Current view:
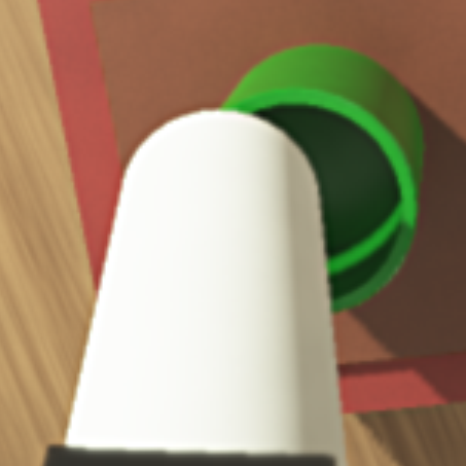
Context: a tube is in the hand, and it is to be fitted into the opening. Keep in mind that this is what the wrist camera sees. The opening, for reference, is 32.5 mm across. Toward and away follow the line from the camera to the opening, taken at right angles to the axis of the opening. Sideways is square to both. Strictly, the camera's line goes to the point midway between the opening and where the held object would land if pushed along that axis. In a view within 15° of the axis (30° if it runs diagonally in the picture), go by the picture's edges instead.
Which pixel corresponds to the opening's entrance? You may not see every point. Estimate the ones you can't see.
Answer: (297,204)
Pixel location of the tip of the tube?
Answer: (220,204)
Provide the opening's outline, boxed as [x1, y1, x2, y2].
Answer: [195, 103, 402, 304]
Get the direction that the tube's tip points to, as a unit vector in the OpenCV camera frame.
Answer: [0.06, -0.28, 0.96]
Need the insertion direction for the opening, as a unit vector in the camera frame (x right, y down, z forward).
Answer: [0.20, -0.16, 0.97]
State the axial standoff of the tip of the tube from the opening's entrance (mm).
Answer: 12.6 mm
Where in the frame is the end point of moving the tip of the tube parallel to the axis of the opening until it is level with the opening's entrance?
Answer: (233,182)
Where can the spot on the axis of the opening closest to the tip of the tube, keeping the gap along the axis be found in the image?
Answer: (288,228)
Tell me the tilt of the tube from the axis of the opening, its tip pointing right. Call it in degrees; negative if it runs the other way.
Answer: -10
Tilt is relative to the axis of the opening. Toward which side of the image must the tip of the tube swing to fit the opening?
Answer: Right
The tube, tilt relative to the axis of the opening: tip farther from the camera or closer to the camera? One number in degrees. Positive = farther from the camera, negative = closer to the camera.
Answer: -3
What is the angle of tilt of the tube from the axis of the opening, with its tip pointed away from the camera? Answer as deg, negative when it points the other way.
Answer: -3
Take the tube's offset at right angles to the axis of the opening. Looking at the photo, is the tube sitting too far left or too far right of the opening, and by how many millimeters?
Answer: Too far left, 10.5 mm
